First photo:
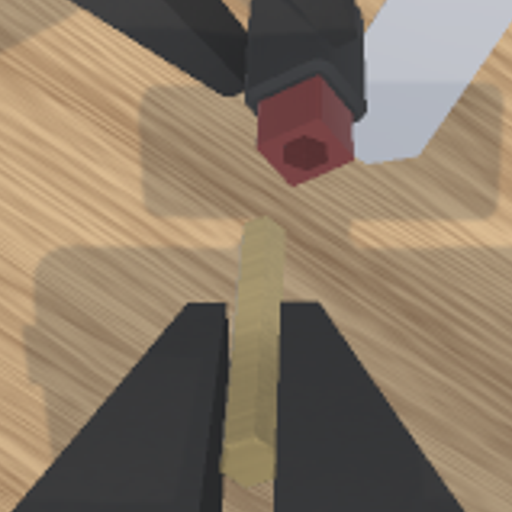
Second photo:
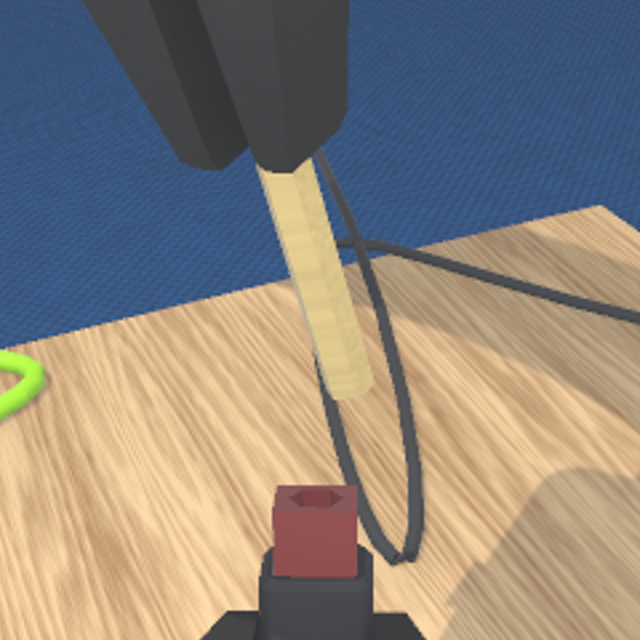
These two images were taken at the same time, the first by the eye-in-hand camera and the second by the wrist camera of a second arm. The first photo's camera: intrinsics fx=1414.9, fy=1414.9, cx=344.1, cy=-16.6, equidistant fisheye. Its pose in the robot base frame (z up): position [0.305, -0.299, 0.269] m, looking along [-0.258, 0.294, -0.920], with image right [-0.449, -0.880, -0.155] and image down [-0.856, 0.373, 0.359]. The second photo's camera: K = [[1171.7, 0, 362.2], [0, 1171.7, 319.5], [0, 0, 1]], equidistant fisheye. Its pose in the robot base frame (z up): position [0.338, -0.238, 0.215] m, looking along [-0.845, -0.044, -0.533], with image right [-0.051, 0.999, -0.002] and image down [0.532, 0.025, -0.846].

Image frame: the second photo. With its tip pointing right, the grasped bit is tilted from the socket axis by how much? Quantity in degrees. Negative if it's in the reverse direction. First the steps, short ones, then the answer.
Tip at (350, 387)
20 mm back along its center line: (292, 192)
If it were straight, that would be at (350, 162)
The difference has a component of 57.3 px left
At about 12.08 px/mm, that's 57.3 / 12.08 = 4.7 mm
Its rear end leans asin(4.7 / 20) = 14° that way, so its tip points right
So: 14

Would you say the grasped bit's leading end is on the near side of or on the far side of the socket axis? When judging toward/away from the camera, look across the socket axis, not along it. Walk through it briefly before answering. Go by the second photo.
The second photo: tip at (350, 387), socket at (316, 498)
The first photo: tip at (262, 235), socket at (305, 153)
Let g be the gap along the axis, d the offset away from the second photo's camera, and s the offset to the right in the second photo
s ≈ 3.3 mm
In the second photo it looks 9.8 mm out along the axis: 0.93 g + 0.37 d - 0.01 s = 9.8
In the first photo it looks -4.0 mm across the axis (right is positive): 0.56 d - 0.83 s = -4.0
Solving: g = 11.5 mm, d = -2.3 mm
So: near side

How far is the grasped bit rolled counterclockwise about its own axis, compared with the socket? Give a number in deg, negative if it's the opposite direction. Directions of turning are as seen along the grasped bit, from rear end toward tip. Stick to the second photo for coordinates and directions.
-12

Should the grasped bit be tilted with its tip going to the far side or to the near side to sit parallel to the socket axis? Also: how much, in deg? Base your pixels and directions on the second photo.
near side, 21 degrees
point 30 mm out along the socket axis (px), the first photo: (304, 393)
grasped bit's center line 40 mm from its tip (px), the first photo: (249, 460)
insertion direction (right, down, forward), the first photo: [-0.02, -0.62, 0.79]
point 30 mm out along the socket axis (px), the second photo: (312, 177)
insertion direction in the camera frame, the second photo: [0.00, 0.98, 0.22]
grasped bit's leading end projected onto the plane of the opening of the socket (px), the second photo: (351, 507)
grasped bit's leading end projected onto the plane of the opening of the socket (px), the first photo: (265, 152)
